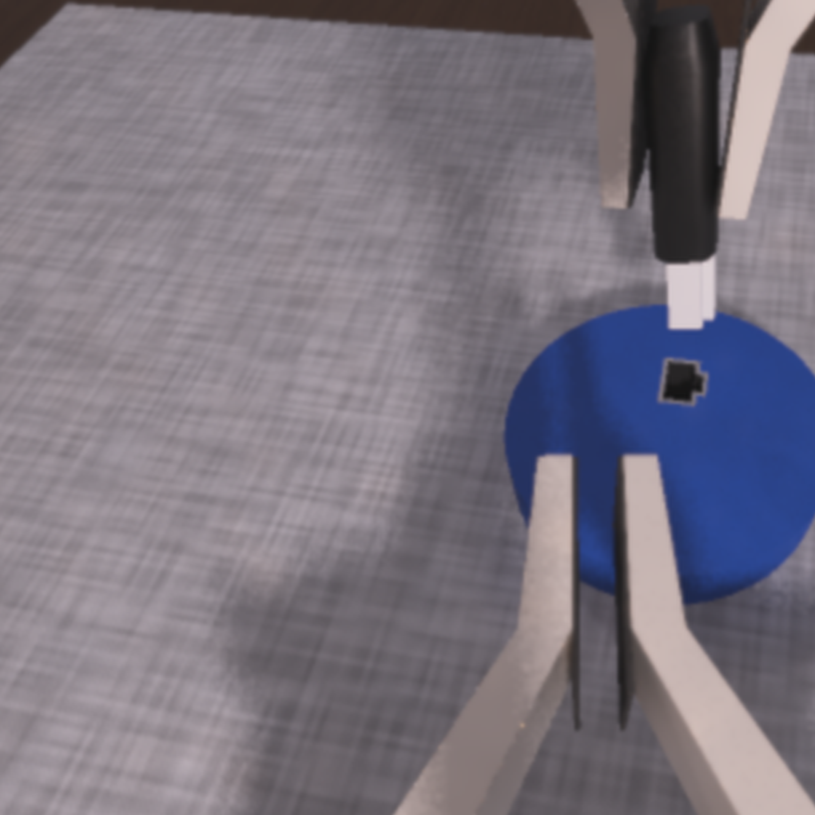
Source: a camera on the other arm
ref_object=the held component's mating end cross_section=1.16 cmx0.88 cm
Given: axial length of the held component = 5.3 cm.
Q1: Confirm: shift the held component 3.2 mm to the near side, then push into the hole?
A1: Not yet. That move goes the wrong way. Swing the held component's top 8° right and 11° to the near side, pivoting on its tip. Move the held component 3.2 mm to the far side. Then slide it straight in.
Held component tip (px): (688, 313)
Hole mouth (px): (679, 381)
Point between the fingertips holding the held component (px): (677, 191)
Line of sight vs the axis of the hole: 40°
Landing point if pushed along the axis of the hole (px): (678, 391)
